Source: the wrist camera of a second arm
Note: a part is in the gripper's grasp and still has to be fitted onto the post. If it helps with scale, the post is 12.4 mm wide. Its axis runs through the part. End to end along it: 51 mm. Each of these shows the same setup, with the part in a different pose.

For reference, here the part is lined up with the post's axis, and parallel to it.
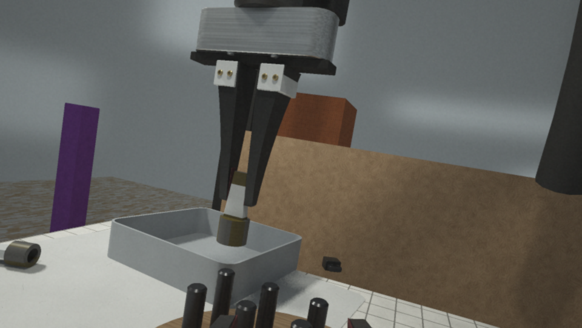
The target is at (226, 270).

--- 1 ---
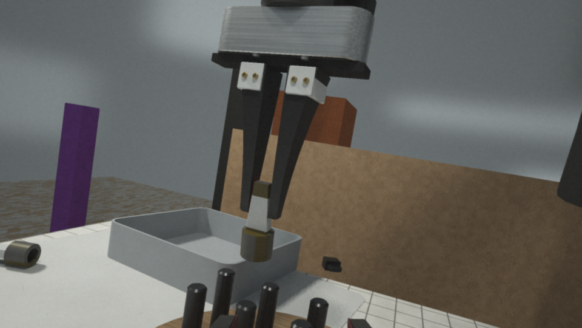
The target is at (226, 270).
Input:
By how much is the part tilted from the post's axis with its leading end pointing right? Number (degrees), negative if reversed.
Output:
3.7
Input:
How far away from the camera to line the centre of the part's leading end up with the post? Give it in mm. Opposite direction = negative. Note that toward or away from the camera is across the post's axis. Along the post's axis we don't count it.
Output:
16.6
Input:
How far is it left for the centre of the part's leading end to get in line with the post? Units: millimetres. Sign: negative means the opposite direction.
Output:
18.4
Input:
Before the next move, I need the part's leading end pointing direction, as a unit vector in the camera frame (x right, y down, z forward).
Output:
[-0.11, 0.97, 0.20]
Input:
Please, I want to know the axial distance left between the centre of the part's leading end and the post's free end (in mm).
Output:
19.9

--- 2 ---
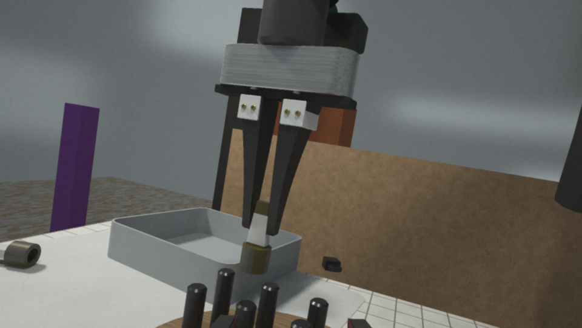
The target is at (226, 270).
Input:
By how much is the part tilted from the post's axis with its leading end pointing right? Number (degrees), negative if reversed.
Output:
0.0
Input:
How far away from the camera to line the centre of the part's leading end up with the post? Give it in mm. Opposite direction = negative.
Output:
-5.0
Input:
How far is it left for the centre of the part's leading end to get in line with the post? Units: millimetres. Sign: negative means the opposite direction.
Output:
19.1
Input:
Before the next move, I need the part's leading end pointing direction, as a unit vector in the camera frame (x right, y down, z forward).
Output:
[-0.16, 0.98, 0.07]
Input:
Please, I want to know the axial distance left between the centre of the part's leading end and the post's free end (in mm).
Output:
2.0

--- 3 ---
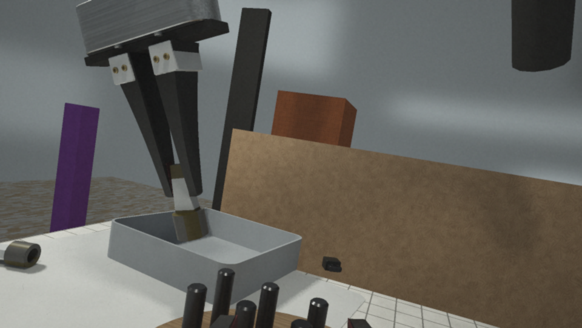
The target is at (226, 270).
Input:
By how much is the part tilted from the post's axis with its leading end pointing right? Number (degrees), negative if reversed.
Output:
19.2
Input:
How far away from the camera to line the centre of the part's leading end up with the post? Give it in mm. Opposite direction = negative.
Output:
2.9
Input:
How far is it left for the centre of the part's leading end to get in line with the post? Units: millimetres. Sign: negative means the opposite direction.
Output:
-26.9
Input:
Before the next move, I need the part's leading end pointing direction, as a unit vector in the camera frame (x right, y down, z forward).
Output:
[0.16, 0.97, 0.17]
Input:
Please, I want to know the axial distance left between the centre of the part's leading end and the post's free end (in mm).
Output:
23.9
